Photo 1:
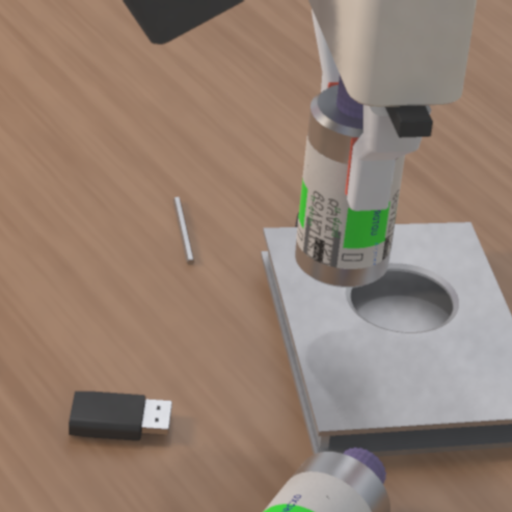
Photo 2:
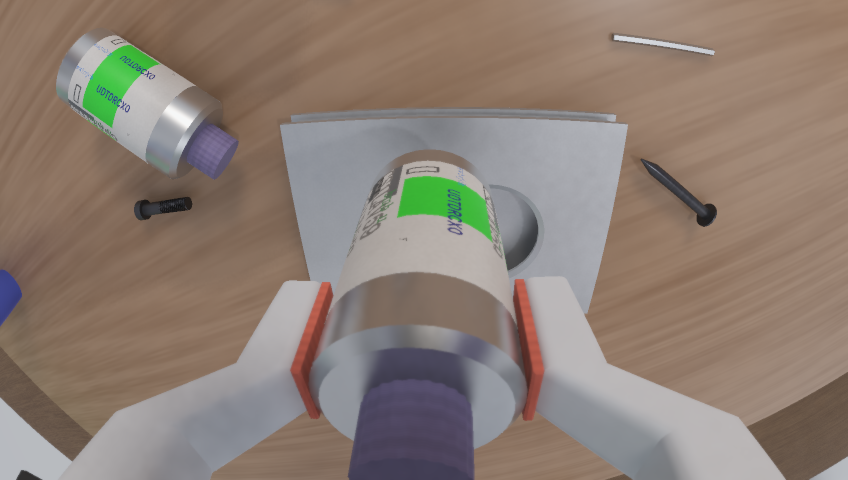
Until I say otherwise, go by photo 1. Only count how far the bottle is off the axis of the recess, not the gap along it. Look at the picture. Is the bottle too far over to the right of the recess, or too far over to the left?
left
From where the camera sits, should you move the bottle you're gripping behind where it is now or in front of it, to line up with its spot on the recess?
Behind
